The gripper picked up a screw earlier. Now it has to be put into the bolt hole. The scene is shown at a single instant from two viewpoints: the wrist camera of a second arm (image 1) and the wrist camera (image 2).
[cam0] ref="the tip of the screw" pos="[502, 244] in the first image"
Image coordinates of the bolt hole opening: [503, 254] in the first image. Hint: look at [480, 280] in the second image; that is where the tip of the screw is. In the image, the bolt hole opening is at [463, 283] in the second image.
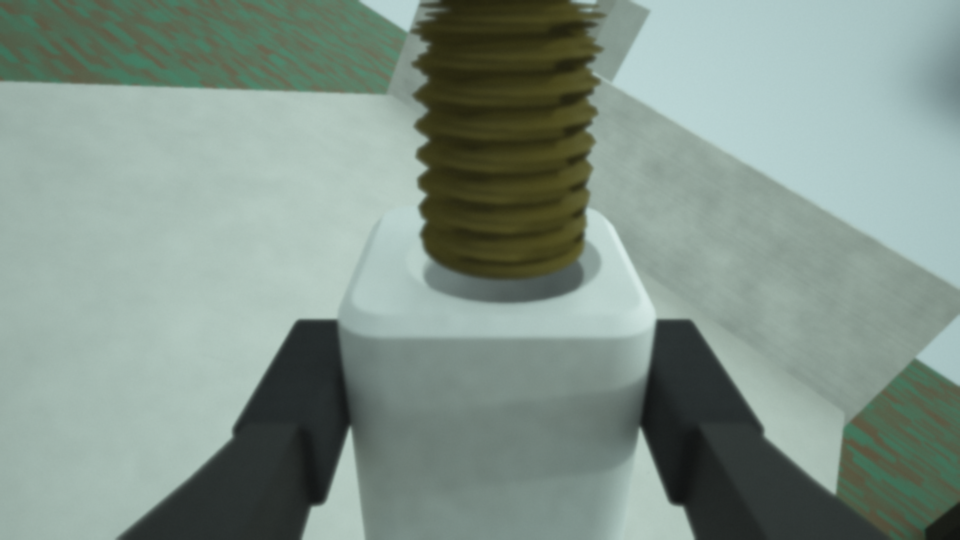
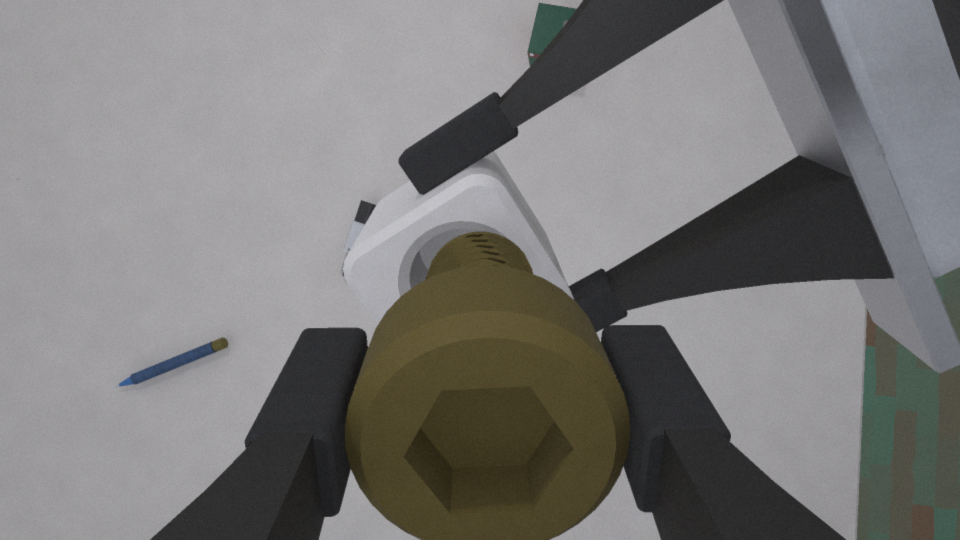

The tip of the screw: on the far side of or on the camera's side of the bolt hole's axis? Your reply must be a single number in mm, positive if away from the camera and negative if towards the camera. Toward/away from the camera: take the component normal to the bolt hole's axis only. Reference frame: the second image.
-1.8
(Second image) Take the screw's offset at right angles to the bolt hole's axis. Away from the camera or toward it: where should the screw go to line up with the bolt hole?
Away from it
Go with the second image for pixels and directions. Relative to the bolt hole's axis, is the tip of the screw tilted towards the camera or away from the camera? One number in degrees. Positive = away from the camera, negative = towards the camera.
0
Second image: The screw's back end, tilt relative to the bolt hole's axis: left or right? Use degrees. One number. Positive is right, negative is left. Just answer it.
0
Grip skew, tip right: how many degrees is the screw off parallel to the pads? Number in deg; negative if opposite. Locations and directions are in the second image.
0
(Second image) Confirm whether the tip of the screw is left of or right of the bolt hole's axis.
Right
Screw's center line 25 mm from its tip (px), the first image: [507, 19]
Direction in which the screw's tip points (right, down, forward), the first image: [0.00, 0.89, 0.45]
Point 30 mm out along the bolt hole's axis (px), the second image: [461, 359]
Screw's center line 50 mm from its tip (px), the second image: [488, 447]
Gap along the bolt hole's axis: 3.1 mm
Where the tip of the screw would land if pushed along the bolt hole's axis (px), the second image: [479, 274]
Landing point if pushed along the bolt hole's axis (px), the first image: [502, 267]
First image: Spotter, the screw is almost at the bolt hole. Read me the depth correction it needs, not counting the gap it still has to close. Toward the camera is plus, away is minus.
-3.7 mm
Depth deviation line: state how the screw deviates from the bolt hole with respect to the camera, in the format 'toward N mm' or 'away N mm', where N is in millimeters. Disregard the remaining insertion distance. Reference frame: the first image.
toward 3.7 mm
